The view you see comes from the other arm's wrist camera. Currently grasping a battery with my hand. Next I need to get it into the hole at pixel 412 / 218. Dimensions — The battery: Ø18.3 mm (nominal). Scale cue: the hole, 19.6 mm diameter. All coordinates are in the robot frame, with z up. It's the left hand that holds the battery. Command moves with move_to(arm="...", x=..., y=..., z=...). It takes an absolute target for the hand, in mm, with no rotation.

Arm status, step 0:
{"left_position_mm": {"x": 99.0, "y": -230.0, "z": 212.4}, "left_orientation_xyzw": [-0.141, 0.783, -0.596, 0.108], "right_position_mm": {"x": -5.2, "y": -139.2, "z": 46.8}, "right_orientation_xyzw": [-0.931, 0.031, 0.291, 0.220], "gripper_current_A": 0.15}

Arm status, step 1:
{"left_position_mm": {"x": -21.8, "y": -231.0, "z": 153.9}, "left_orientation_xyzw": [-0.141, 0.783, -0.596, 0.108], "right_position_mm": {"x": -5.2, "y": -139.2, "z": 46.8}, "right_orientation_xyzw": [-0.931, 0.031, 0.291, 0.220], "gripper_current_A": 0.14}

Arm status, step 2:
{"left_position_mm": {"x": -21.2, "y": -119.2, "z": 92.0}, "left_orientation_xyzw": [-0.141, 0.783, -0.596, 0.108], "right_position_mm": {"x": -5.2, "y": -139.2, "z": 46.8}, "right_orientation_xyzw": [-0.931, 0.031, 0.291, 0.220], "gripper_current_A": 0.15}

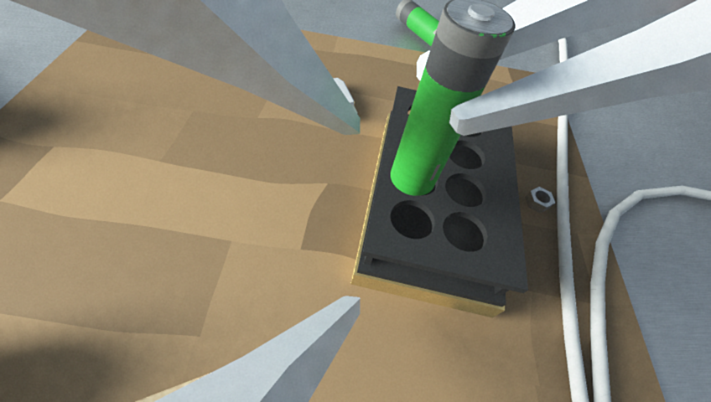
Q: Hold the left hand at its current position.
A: move_to(arm="left", x=-21.2, y=-119.2, z=92.0)
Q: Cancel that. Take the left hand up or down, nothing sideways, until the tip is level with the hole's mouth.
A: move_to(arm="left", x=-21.2, y=-119.2, z=75.2)
